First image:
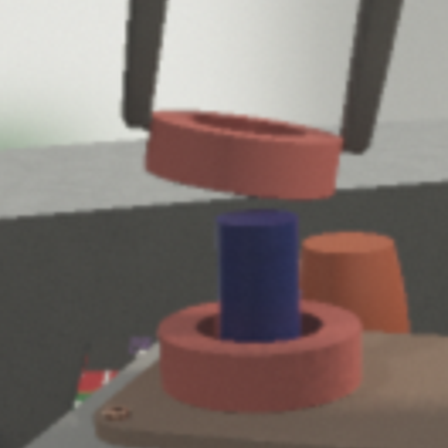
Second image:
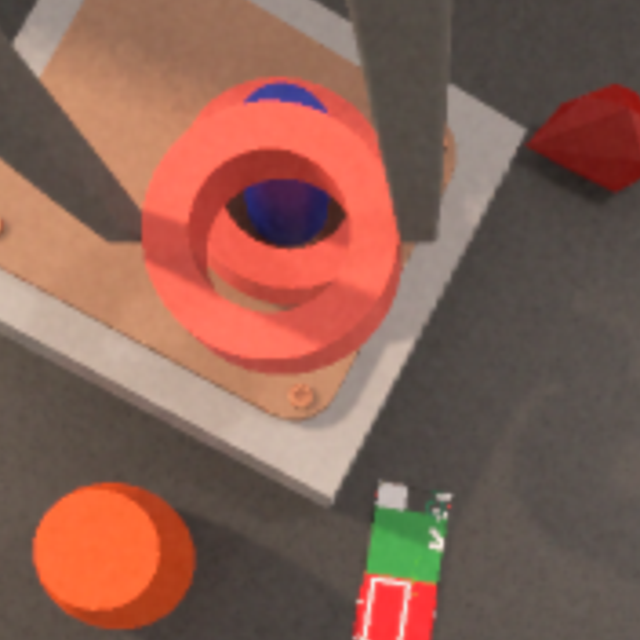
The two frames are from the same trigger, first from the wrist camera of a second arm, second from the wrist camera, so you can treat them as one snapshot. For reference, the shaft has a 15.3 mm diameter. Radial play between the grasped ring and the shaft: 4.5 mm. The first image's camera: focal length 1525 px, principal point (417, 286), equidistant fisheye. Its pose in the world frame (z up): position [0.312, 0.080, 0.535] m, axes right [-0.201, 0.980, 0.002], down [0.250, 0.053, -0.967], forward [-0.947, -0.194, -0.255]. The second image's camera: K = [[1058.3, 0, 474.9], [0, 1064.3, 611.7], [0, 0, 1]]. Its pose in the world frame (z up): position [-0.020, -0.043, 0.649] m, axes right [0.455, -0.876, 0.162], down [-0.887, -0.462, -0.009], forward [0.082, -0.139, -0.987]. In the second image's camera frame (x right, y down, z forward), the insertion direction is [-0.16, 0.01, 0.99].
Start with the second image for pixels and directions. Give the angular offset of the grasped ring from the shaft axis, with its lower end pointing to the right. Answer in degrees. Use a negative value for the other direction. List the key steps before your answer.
Lower end at (282, 255)
10 mm back along its center line: (270, 232)
If it were straight, that would be at (281, 232)
The difference has a component of 11.0 px to the left
At about 6.8 px/mm, that's 11.0 / 6.8 = 1.6 mm
Its tail end leans asin(1.6 / 10) = 9° that way, so its lower end points to the right
So: 9

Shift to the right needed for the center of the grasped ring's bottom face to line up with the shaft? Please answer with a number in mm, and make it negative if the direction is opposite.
1.1

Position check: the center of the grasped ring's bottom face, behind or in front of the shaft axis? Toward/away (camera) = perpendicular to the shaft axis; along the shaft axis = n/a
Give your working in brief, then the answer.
The second image: lower end at (282, 255), shaft at (284, 130)
The first image: lower end at (238, 180), shaft at (256, 217)
Let g be the gap along the axis, d the offset away from the second image's camera, and s the offset to the right in the second image
s ≈ -1.1 mm
In the second image it looks -18.0 mm out along the axis: 0.42 g + 0.91 d + 0.01 s = -18.0
In the first image it looks 7.5 mm out along the axis: 0.98 g - 0.21 d - 0.04 s = 7.5
Solving: g = 3.1 mm, d = -21.2 mm
So: In front

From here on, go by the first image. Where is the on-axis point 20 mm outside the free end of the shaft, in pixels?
(254, 111)

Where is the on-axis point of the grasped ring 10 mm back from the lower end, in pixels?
(245, 130)

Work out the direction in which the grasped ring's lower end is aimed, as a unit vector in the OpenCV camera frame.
[-0.15, 0.97, 0.20]

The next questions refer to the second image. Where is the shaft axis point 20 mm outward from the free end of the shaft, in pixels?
(282, 66)

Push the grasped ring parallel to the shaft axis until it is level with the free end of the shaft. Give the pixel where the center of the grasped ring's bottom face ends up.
(283, 261)

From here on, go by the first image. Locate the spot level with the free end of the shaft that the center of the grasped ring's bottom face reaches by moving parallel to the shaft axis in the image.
(239, 195)
